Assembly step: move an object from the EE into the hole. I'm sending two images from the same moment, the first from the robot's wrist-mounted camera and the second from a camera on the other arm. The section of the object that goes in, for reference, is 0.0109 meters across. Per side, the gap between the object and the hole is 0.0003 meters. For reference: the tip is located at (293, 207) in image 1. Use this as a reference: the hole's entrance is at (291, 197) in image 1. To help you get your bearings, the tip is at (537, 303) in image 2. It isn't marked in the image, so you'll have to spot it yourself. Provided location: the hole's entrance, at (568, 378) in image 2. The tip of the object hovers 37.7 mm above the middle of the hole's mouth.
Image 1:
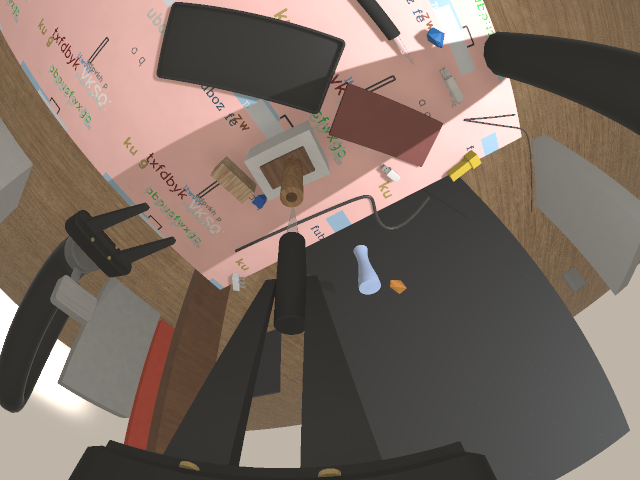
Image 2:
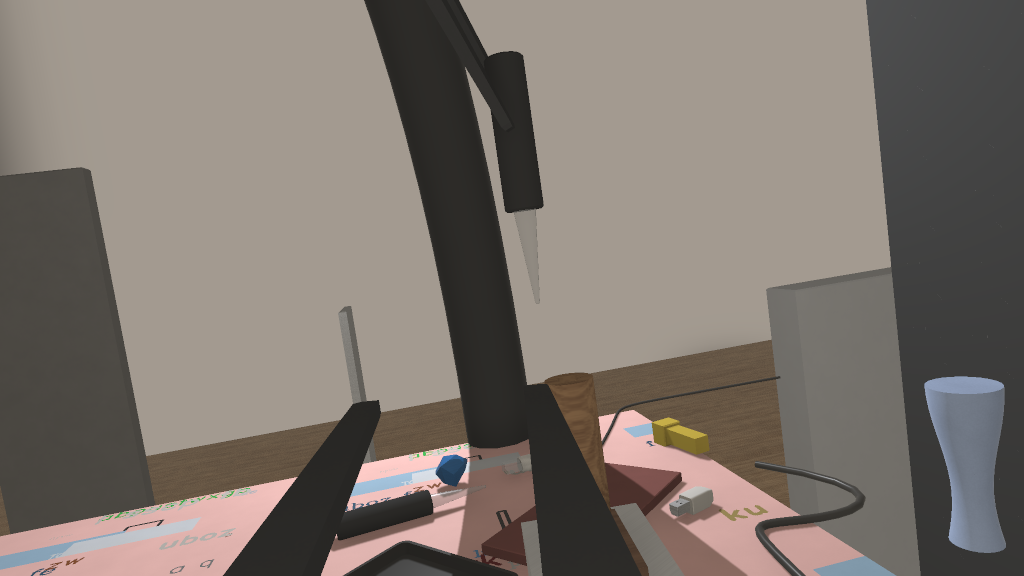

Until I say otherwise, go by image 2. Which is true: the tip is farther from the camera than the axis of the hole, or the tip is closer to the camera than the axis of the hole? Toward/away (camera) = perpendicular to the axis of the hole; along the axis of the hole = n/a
farther
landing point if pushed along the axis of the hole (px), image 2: (548, 378)
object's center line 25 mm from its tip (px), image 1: (292, 224)
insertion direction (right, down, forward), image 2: [0.14, 0.99, 0.08]
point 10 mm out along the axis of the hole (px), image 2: (565, 358)
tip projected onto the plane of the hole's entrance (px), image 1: (293, 187)
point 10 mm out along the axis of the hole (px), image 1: (291, 202)
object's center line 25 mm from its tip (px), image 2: (530, 252)
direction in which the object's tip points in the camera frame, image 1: [-0.06, -0.60, 0.80]
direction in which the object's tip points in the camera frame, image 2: [0.14, 0.99, 0.08]
